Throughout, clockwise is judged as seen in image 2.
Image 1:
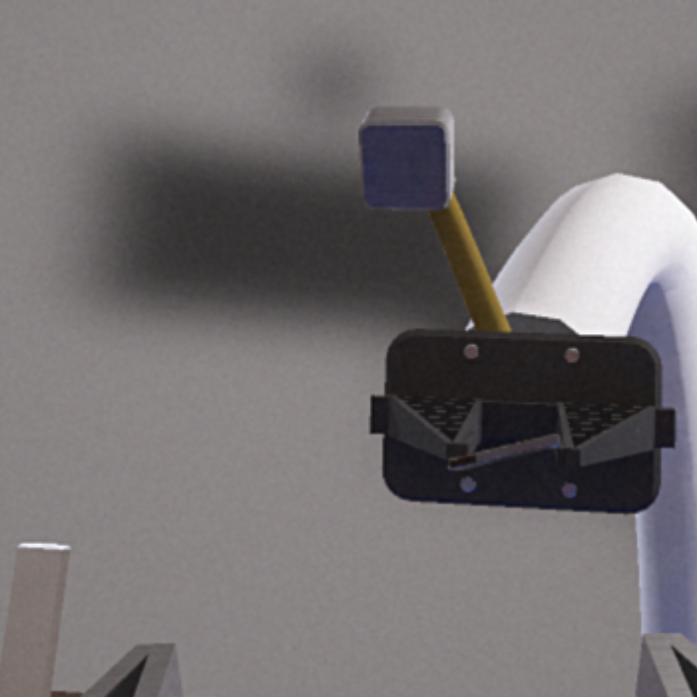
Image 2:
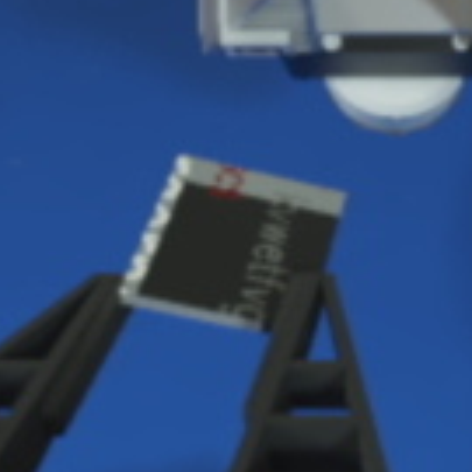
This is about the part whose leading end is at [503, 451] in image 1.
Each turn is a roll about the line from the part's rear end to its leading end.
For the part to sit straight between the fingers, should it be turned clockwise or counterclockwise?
Counterclockwise
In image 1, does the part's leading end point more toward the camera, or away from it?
Toward
